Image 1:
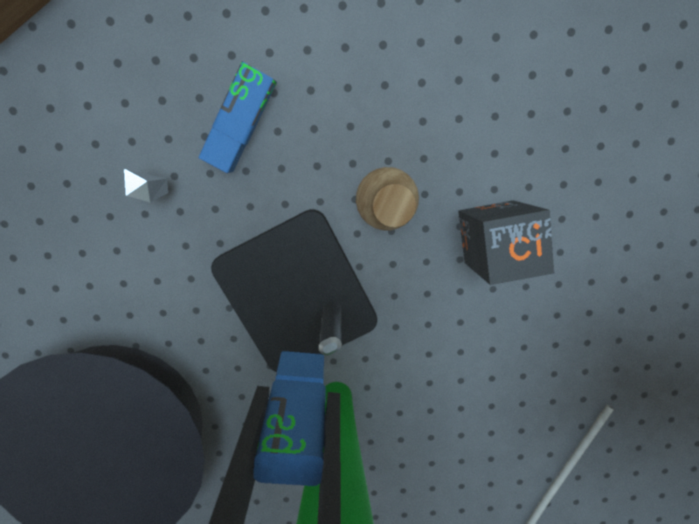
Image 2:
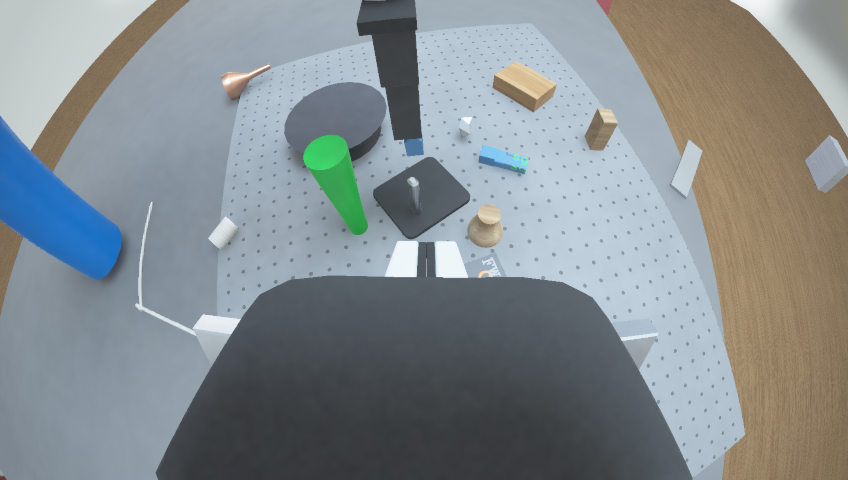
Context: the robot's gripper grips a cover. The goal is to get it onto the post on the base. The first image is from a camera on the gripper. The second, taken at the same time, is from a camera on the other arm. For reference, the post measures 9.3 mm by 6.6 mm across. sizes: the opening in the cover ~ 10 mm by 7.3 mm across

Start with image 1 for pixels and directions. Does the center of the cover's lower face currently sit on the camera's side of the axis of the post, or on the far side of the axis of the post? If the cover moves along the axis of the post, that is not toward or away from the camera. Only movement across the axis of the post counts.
Camera's side
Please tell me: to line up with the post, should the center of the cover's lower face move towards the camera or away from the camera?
Away
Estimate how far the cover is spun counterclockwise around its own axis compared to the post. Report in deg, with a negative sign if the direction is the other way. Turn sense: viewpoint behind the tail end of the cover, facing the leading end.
-33.4
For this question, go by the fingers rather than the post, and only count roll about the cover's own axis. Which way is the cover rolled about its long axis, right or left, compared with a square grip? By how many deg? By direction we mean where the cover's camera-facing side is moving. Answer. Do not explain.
0.0°
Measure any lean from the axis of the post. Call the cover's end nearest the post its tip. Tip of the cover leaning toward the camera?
Yes
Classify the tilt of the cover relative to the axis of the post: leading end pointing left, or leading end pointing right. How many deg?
Left, 1.3°
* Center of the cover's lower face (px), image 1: (301, 367)
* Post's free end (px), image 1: (330, 347)
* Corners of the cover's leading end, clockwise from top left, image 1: (281, 350), (324, 354), (321, 384), (278, 381)
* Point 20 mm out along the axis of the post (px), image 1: (328, 373)
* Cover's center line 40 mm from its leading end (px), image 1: (290, 454)
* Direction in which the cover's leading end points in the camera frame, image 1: [-0.04, -0.28, 0.96]
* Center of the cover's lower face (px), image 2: (415, 147)
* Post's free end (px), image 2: (412, 180)
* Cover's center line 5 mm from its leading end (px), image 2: (414, 143)
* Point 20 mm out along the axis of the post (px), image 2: (410, 163)
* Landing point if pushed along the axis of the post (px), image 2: (417, 169)
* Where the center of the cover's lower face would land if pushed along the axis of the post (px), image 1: (306, 337)
